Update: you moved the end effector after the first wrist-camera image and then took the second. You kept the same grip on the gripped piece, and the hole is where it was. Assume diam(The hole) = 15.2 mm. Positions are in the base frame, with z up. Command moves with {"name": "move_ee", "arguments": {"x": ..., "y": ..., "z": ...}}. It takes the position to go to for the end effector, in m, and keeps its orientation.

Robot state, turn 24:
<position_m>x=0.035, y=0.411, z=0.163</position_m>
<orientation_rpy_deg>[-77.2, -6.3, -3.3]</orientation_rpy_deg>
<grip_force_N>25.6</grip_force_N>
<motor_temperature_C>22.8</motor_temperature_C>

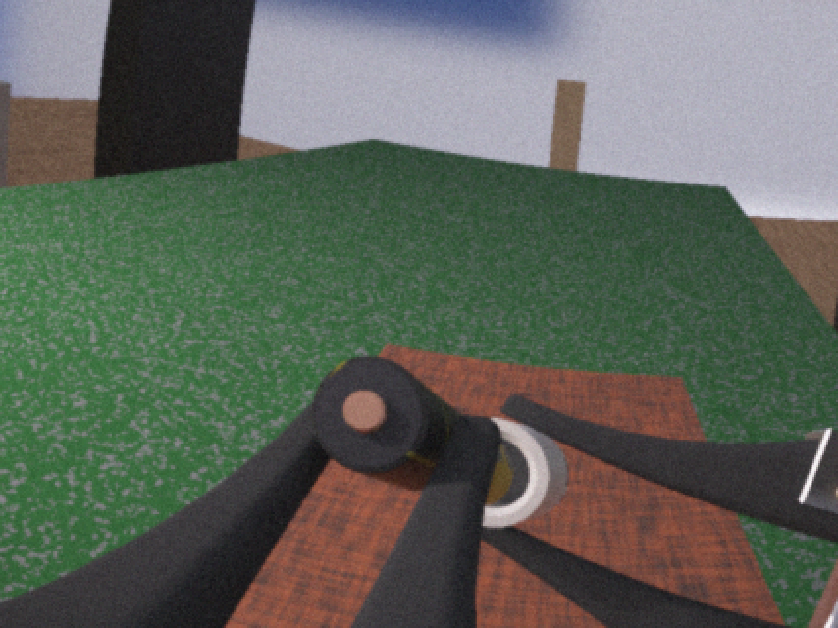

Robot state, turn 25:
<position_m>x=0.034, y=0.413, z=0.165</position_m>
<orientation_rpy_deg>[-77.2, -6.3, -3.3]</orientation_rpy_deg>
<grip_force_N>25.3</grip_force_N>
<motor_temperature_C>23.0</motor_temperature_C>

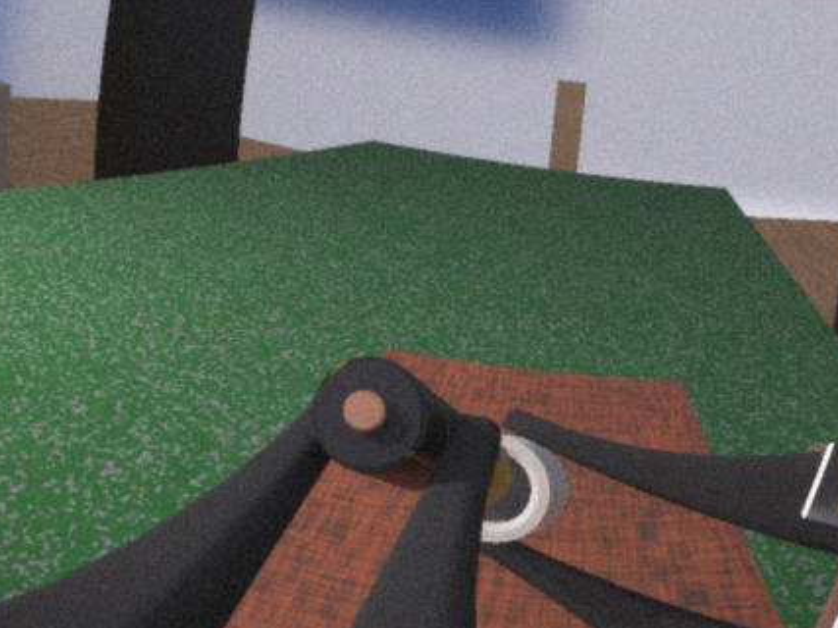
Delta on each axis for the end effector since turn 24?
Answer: x=-0.001, y=0.002, z=0.002
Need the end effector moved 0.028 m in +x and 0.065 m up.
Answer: {"name": "move_ee", "arguments": {"x": 0.062, "y": 0.413, "z": 0.230}}
